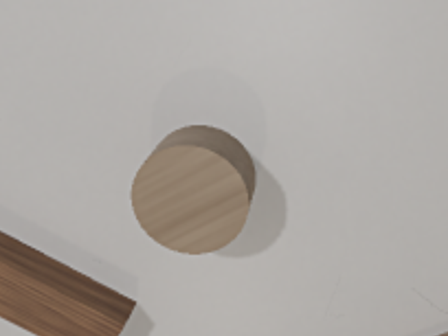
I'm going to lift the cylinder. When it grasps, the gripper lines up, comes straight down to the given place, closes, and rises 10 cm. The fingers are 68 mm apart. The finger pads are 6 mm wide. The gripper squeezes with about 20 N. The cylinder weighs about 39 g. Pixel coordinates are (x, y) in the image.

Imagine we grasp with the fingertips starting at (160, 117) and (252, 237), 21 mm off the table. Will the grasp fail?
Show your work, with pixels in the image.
Way in: clear.
The fingers overlap it by 11 mm from their tips.
Width at the pads: 48 mm
Once gripped, the pads press on it about 10° from head-on.
Weight: about 39 g
Center of mass: (196, 188), 9 mm horizontally from the middle of where it's gripped
The pads can hold that.
Answer: No
